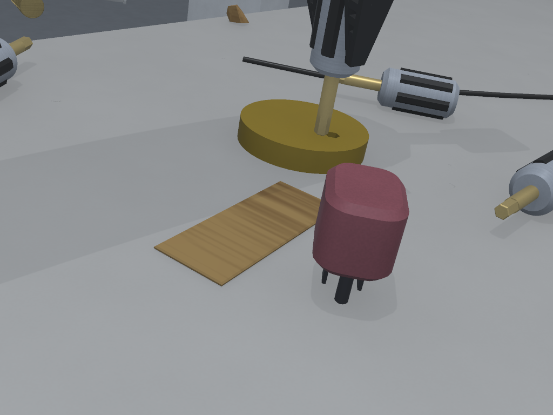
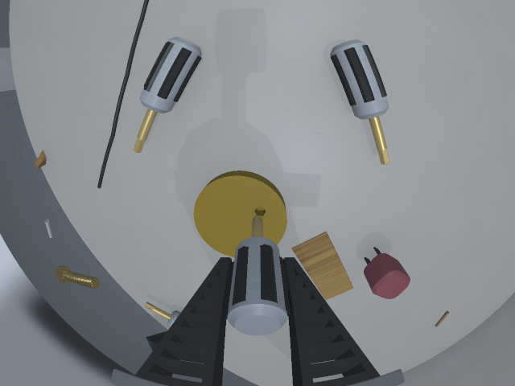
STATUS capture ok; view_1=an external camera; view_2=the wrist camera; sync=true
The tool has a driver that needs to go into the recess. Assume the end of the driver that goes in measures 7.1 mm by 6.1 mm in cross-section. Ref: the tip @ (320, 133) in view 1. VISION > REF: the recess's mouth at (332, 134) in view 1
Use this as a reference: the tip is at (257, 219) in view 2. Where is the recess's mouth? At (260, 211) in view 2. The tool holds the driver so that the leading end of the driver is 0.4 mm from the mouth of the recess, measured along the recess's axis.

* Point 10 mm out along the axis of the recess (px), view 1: (336, 115)
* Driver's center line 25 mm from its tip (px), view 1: (330, 85)
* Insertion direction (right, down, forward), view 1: [-0.16, 0.87, 0.47]
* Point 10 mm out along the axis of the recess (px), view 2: (259, 219)
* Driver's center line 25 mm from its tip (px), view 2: (257, 242)
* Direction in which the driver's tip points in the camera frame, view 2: [0.00, -0.42, 0.91]
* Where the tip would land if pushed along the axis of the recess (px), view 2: (257, 218)
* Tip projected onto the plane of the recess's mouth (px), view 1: (320, 133)

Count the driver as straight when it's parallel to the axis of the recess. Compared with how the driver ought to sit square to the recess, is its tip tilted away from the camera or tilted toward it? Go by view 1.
Away from the camera

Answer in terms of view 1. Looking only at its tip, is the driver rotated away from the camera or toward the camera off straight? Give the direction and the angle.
Away from the camera, 4°

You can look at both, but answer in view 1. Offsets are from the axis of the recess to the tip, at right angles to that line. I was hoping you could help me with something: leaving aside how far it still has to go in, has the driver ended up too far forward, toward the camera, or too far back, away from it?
forward

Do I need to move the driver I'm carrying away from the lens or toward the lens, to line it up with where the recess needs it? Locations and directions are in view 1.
I need to move it away from the lens.
